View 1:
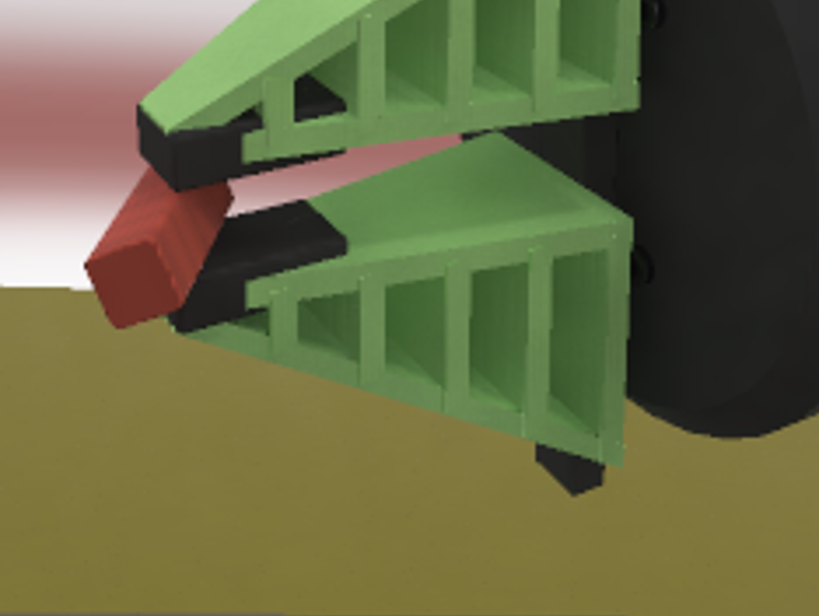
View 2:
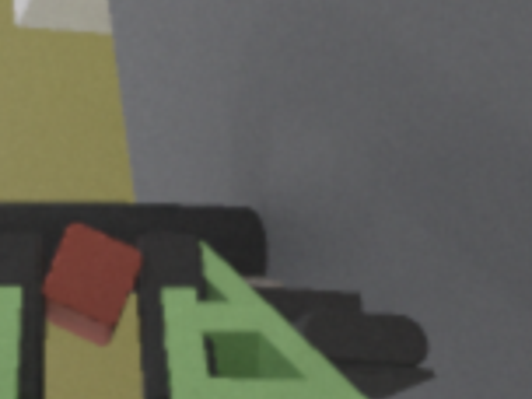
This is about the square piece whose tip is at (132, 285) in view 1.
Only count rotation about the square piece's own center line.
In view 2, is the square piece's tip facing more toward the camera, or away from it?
Away

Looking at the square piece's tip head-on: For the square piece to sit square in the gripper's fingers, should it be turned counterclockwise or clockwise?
Clockwise
